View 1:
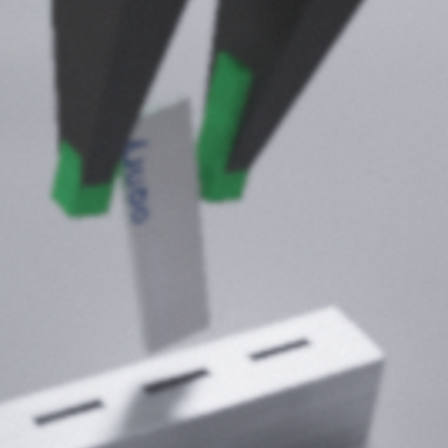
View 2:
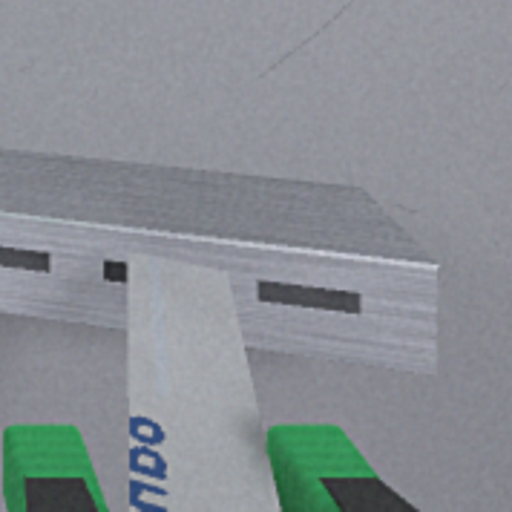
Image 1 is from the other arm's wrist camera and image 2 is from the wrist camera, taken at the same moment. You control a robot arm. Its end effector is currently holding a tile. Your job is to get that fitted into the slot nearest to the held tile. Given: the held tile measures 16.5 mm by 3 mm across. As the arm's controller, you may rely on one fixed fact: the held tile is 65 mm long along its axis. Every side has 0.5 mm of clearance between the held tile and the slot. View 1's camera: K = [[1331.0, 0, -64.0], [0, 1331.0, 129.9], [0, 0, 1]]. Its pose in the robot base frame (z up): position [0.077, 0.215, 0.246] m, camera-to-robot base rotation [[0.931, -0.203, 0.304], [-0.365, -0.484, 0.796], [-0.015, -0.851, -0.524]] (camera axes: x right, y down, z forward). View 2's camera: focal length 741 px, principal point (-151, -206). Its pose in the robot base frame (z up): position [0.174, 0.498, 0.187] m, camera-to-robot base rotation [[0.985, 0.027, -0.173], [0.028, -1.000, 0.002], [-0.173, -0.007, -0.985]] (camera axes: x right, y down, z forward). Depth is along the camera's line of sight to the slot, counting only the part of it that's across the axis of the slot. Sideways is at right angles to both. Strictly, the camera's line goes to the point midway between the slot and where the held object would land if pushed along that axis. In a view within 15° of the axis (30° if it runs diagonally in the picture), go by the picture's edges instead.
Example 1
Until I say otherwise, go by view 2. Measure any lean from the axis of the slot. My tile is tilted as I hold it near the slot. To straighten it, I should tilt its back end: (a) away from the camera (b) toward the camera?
a
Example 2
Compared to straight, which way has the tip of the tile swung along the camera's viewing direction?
Away from the camera
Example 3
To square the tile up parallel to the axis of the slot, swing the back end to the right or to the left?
Right
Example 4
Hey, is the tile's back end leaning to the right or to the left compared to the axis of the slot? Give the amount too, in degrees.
10° left
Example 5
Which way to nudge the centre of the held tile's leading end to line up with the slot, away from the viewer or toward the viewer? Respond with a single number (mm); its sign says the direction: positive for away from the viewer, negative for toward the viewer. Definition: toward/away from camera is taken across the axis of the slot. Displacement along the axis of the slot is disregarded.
4.5
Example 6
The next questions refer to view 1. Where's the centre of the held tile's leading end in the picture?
(176, 338)
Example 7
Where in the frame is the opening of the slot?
(177, 380)
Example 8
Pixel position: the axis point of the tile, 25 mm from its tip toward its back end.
(167, 256)
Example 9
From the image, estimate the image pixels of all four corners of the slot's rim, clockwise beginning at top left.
(139, 384), (206, 364), (215, 375), (147, 395)
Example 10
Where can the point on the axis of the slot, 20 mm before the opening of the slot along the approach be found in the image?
(184, 311)
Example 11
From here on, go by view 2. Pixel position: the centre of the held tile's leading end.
(176, 269)
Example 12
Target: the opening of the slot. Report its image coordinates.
(151, 276)
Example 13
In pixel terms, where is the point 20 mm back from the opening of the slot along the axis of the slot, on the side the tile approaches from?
(179, 354)
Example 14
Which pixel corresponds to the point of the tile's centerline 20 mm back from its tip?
(185, 345)
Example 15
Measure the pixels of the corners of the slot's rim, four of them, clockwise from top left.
(103, 259), (200, 272), (200, 293), (102, 280)
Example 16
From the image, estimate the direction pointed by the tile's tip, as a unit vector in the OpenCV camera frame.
[0.35, 0.01, 0.94]
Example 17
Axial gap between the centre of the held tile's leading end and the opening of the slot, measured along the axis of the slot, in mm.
6.8 mm
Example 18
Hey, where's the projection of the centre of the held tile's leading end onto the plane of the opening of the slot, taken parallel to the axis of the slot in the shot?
(167, 246)
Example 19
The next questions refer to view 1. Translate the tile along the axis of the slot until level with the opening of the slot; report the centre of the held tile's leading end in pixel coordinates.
(174, 360)
